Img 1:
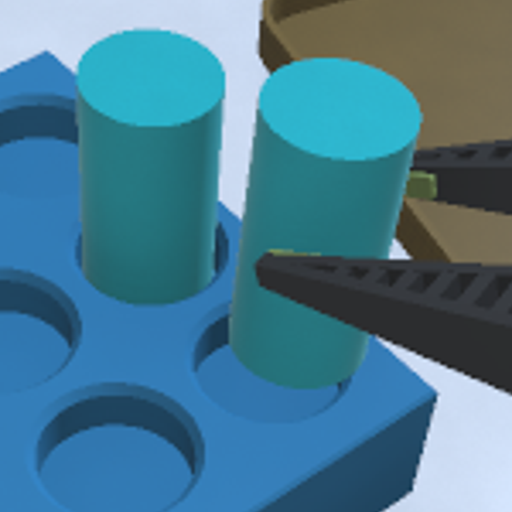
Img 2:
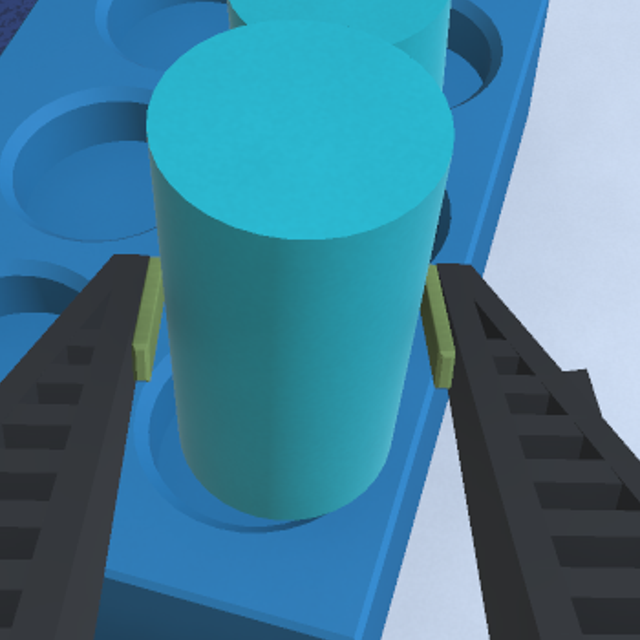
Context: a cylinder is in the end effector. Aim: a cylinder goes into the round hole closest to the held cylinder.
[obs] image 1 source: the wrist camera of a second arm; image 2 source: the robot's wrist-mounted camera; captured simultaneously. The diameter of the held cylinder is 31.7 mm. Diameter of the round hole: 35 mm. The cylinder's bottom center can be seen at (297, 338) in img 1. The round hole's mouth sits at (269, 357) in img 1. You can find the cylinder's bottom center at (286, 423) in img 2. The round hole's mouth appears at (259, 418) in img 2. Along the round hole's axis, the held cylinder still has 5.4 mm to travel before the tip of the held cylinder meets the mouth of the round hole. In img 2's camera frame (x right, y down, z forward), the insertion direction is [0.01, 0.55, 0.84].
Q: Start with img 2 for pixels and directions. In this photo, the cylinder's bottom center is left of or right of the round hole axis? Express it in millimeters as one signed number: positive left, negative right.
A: -3.9
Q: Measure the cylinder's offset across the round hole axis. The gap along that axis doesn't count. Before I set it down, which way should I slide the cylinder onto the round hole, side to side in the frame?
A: Left
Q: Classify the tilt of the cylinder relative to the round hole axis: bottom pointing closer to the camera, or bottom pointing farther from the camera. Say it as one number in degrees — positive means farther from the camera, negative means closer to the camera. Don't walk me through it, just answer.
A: 1
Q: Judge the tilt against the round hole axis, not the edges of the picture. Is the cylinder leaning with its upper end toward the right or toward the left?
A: Its upper end is leaning toward the right.
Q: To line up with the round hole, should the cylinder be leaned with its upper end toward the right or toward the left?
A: Its upper end should be leaned toward the left.
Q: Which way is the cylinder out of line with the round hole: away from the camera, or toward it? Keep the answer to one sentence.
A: It is out of line toward the camera.
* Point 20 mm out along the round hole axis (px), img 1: (276, 295)
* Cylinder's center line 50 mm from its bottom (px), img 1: (331, 154)
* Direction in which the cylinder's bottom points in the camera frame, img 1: [-0.10, 0.57, 0.81]
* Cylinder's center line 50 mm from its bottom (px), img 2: (297, 193)
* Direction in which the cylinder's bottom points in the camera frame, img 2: [-0.06, 0.55, 0.84]
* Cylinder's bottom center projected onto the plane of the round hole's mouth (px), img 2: (287, 441)
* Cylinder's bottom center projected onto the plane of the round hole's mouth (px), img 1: (295, 354)
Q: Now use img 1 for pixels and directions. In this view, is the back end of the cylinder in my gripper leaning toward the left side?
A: No
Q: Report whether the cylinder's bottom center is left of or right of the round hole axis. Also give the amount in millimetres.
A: Right, 5.8 mm
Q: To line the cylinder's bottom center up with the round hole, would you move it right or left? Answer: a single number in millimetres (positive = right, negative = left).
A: -5.8
